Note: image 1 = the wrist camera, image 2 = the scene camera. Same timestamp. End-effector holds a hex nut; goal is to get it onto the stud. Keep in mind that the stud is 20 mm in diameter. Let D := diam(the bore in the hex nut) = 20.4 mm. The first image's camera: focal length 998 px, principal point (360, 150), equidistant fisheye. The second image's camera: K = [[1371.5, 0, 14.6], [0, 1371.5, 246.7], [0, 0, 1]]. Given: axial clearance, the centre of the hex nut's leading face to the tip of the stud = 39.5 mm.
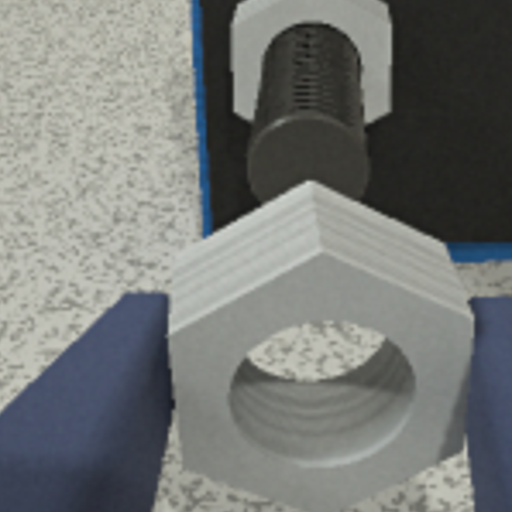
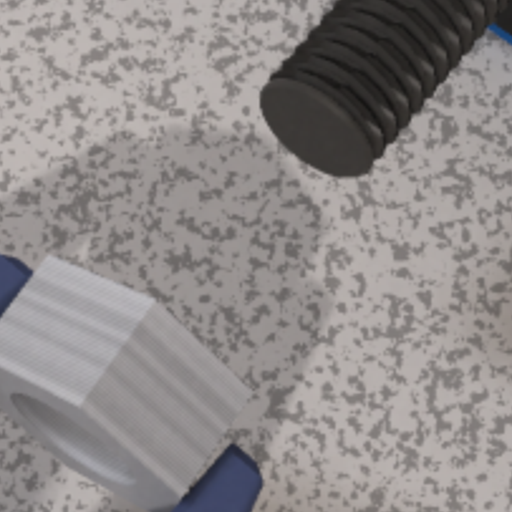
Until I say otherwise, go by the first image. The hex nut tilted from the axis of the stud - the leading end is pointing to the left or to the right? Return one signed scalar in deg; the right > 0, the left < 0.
-5
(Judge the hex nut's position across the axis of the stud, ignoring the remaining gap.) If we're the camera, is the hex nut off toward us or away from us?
away from us
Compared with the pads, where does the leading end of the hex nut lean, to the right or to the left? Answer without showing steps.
Left
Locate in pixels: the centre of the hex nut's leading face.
(311, 314)
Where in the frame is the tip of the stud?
(307, 171)
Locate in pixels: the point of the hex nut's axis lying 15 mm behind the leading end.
(321, 388)
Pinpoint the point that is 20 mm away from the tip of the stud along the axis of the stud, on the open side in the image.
(305, 231)
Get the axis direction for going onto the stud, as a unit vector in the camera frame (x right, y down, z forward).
[-0.03, -0.40, 0.92]
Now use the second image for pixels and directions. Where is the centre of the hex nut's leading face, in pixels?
(143, 340)
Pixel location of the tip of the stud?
(311, 133)
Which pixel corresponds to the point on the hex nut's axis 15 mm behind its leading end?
(81, 428)
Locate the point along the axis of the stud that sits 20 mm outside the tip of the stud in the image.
(226, 232)
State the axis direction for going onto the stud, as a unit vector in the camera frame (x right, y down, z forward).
[0.65, -0.71, 0.26]
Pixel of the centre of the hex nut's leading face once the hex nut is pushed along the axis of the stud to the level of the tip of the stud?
(315, 140)
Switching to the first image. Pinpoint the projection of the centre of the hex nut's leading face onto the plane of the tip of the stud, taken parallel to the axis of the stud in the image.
(313, 177)
